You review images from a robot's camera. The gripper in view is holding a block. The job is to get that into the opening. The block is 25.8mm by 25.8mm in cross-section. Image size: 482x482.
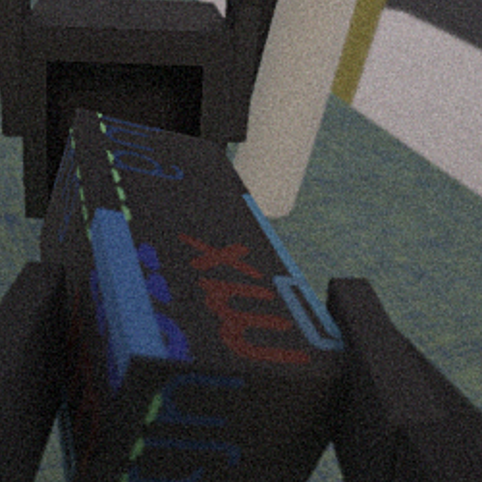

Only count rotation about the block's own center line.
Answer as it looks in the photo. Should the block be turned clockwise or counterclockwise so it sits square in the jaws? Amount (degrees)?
17° counterclockwise
